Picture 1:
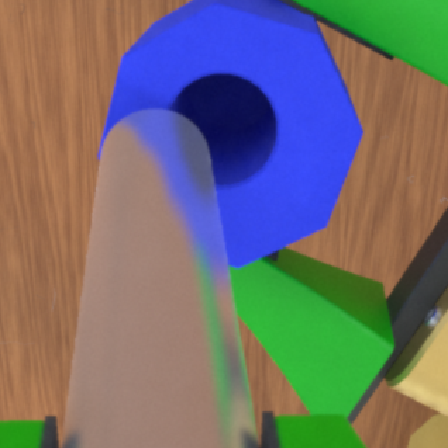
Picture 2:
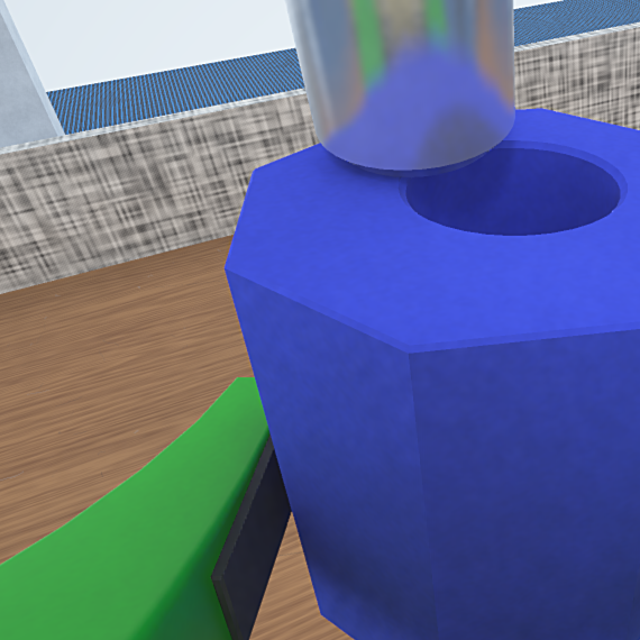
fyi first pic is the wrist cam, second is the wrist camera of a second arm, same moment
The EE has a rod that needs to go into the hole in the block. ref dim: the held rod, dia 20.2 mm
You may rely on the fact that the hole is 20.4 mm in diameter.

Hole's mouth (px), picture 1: (220, 131)
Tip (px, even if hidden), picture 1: (155, 159)
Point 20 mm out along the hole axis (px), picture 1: (214, 160)
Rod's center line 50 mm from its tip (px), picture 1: (157, 284)
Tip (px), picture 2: (418, 135)
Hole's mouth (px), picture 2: (513, 181)
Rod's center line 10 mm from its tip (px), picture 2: (406, 37)
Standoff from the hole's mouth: 1.3 mm
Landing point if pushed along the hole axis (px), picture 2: (419, 147)
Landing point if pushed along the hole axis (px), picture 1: (155, 157)

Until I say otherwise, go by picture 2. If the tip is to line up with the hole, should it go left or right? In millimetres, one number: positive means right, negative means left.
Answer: 9.2

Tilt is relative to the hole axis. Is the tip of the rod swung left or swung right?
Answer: It's swung right.

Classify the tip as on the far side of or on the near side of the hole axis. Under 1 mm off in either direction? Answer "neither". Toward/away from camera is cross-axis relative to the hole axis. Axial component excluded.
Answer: Far side

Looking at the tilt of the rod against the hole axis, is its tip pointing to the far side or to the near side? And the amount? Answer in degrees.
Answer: Far side, 8°

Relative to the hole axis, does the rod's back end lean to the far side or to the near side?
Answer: Near side
